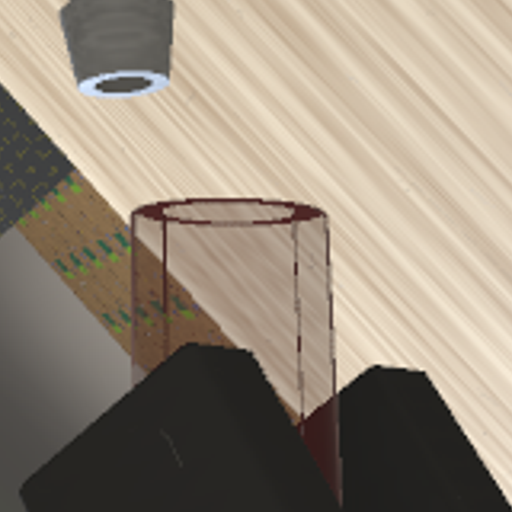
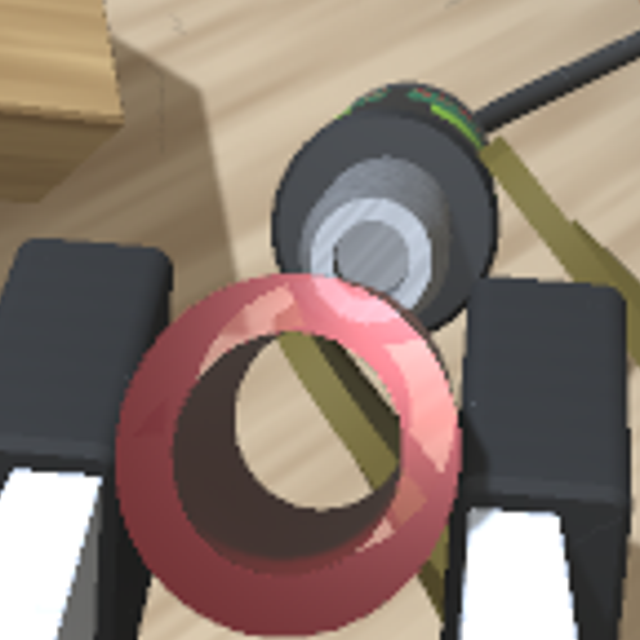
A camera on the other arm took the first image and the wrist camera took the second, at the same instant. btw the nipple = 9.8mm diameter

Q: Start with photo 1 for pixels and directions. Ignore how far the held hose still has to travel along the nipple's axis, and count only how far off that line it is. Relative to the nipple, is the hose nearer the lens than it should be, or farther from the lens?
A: Nearer

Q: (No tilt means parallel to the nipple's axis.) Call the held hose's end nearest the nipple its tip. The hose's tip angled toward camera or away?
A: toward

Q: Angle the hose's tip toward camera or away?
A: away

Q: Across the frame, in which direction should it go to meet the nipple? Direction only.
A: left

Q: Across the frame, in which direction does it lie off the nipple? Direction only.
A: right

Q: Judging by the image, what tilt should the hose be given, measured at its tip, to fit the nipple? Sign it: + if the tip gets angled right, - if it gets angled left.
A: -4.7°

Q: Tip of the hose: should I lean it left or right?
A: Left.
